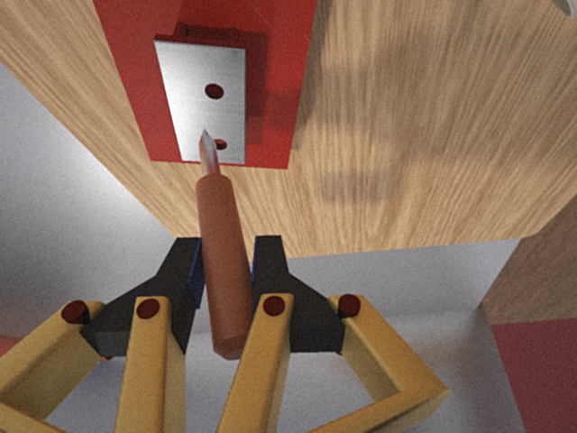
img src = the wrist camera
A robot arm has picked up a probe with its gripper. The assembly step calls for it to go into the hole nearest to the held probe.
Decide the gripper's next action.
Tilt the probe's back end 11° to the left and 10° away from the viewer, pivoting on its tip. Shift the probe 1 mm to the right and 3 mm toward the viewer. Then guide it straight in.
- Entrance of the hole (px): [214, 91]
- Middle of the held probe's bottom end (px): [204, 129]
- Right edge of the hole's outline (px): [223, 94]
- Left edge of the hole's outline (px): [204, 89]
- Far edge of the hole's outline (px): [213, 99]
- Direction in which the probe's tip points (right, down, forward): [-0.25, -0.76, 0.60]
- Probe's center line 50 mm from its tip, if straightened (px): [182, 256]
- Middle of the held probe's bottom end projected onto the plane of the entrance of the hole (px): [210, 97]
